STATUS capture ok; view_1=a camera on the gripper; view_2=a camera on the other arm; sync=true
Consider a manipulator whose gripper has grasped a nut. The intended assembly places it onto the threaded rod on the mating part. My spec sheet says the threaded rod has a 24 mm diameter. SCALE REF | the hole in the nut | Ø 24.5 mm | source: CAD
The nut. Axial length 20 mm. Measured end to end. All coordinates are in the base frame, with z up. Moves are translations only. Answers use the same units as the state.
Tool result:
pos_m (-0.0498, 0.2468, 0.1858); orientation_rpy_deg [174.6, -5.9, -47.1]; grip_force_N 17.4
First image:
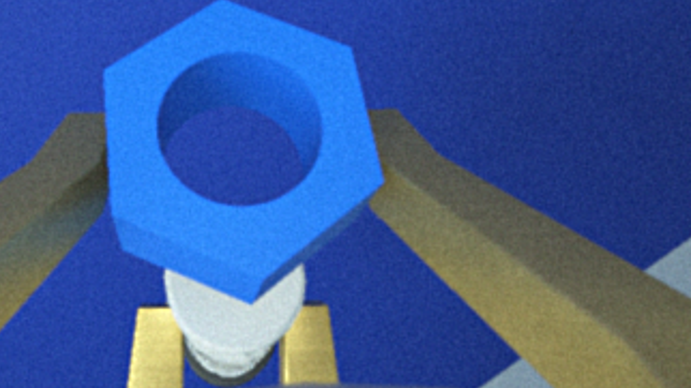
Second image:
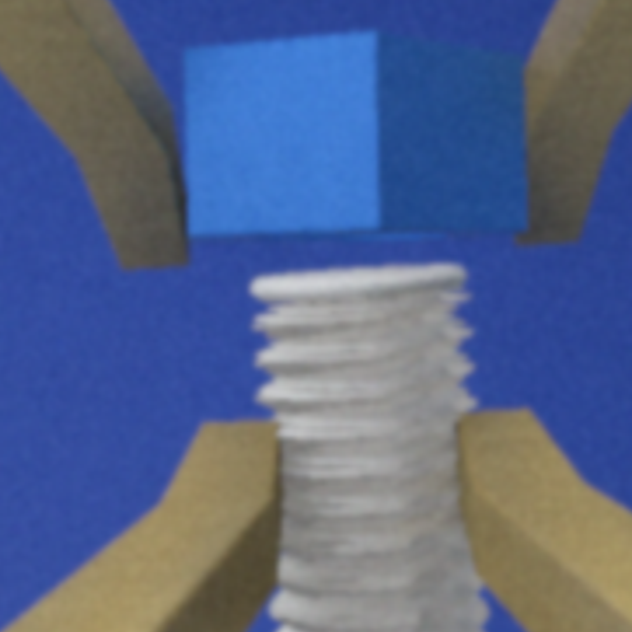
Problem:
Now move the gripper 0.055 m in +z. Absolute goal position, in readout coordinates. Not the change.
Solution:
(-0.0498, 0.2468, 0.2408)
